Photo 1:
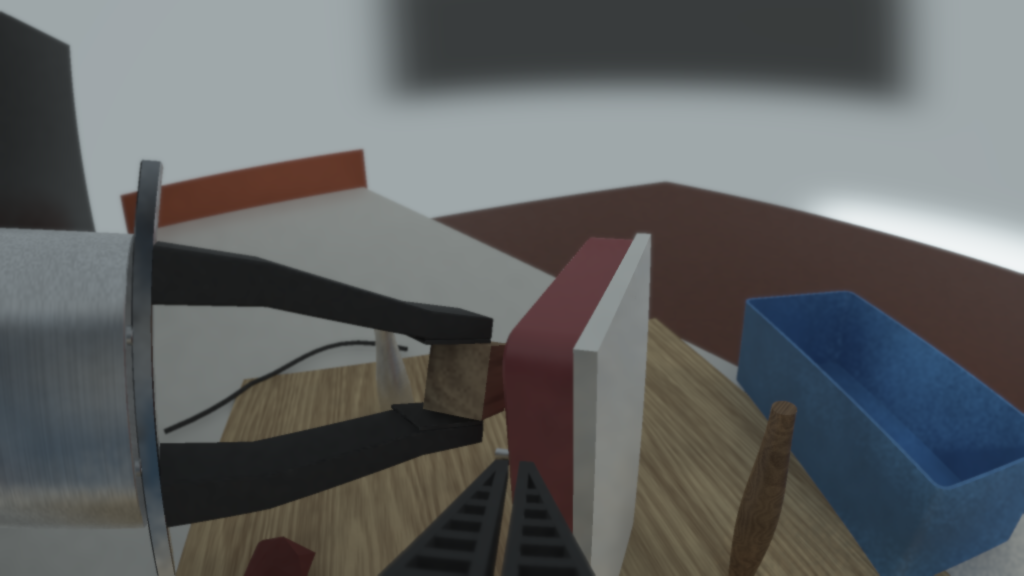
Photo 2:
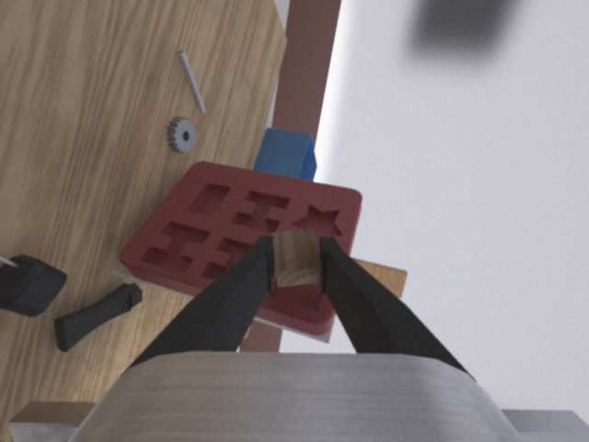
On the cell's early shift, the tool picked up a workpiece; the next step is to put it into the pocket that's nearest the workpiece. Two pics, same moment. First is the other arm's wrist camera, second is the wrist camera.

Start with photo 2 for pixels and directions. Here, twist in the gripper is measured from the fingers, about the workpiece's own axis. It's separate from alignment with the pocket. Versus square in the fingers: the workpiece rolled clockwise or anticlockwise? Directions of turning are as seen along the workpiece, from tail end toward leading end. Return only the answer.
anticlockwise
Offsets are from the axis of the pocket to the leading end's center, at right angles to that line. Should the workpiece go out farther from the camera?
No
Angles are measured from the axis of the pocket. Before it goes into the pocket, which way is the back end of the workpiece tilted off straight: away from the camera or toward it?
The back end is tilted 3° toward the camera.
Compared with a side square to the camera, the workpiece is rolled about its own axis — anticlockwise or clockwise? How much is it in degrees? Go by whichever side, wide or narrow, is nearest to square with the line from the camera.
anticlockwise, 7 degrees
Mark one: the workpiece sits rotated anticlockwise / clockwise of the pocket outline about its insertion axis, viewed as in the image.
anticlockwise
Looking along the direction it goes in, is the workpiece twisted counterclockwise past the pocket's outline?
Yes.
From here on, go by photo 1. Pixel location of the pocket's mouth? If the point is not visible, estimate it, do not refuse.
(530,383)
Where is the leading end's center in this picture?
(498,380)
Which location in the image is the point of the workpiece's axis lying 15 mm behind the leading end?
(457,373)
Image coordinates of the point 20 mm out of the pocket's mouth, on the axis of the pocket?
(474,375)
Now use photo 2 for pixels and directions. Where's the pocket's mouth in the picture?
(298,279)
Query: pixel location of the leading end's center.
(296,266)
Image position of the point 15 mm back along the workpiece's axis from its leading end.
(296,254)
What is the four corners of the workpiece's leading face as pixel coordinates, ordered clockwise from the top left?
(274,251), (312,247), (319,282), (278,287)
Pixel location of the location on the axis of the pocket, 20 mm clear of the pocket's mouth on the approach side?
(297,263)
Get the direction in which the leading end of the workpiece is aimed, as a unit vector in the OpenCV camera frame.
[0.02, 0.59, 0.80]
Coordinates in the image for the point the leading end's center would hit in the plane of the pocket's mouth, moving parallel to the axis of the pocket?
(297,276)
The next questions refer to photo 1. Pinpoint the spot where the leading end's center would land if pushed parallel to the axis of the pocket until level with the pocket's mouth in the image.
(532,385)
